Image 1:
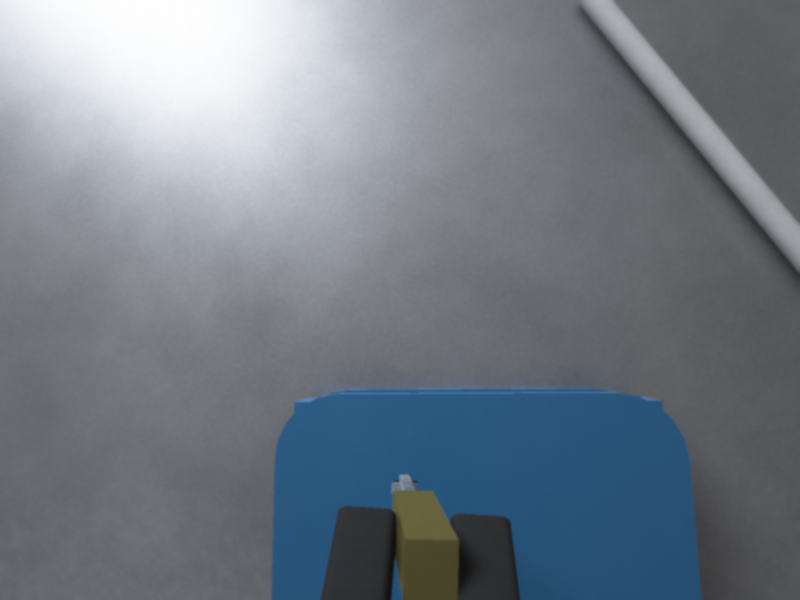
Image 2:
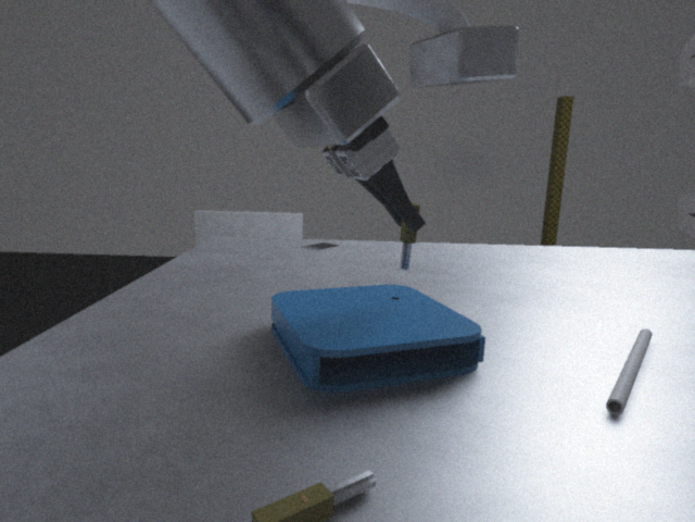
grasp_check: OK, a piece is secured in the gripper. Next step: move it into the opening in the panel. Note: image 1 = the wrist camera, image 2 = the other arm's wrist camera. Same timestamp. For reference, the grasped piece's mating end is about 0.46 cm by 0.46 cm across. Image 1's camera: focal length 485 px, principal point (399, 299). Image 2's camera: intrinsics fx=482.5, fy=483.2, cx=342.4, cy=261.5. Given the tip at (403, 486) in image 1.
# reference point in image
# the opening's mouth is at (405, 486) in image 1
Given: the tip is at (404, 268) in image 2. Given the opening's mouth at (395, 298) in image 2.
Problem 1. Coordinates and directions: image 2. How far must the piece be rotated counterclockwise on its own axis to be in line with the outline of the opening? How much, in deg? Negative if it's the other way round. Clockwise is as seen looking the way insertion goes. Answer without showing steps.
3
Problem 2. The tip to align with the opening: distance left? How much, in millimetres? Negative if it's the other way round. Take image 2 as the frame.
4
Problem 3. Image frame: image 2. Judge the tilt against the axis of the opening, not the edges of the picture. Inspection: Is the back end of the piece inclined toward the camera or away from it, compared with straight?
The back end is inclined 7° toward the camera.
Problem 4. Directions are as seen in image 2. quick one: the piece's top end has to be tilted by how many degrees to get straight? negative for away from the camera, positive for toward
-7°
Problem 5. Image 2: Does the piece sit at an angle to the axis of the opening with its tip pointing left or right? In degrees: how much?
3 deg left
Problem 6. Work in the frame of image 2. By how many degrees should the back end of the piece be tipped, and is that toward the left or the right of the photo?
3°, toward the left.
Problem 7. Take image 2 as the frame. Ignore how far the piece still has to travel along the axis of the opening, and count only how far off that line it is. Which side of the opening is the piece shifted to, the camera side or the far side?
The far side, 1 mm.
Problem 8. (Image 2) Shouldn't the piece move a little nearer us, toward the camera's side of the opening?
Yes
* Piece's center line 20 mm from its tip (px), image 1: (415, 521)
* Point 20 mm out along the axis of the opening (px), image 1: (399, 514)
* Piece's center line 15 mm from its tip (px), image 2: (407, 243)
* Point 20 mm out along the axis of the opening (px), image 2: (397, 263)
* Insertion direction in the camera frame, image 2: [-0.03, 0.98, 0.21]
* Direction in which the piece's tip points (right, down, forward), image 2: [-0.07, 0.94, 0.34]
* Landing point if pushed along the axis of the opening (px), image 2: (402, 298)
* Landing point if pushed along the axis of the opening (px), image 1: (407, 466)
